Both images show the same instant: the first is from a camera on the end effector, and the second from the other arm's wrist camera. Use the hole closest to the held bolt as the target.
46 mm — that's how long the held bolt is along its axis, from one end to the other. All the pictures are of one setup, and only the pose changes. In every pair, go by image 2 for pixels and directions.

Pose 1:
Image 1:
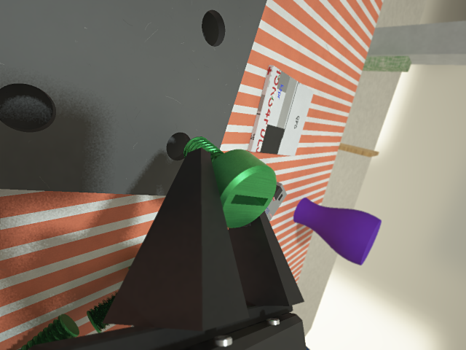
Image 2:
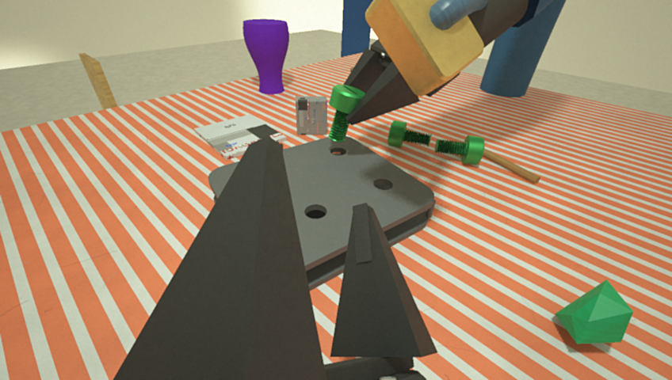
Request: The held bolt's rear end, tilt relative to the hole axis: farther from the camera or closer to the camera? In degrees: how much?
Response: farther, 4 degrees
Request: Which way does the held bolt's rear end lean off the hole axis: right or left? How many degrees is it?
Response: right, 13 degrees
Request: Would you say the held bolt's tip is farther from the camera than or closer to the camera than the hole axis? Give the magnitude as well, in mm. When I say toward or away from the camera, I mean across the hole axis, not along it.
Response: 0 mm
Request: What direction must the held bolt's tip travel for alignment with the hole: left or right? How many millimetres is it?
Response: right, 2 mm
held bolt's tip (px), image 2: (336, 138)
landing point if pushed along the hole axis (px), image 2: (335, 151)

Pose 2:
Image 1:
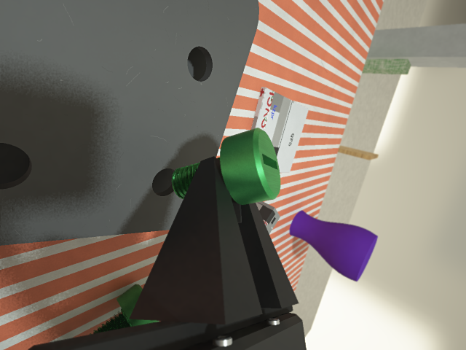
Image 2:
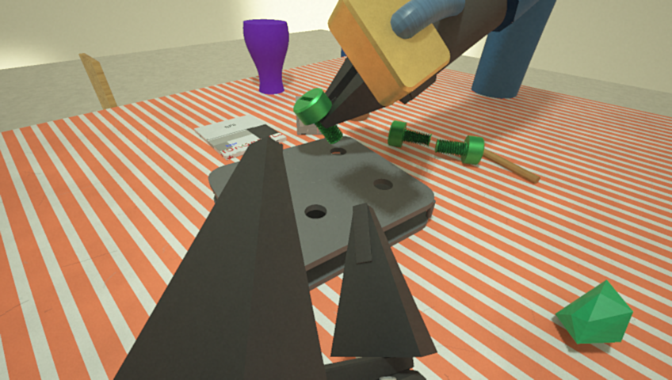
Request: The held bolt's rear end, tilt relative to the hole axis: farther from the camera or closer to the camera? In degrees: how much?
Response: closer, 8 degrees
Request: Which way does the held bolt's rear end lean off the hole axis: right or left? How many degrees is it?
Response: left, 34 degrees
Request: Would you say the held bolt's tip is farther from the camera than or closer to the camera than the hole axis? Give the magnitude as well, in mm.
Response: closer, 5 mm
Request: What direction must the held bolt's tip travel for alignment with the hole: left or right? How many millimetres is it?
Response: right, 2 mm
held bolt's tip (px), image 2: (336, 138)
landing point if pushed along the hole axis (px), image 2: (335, 153)
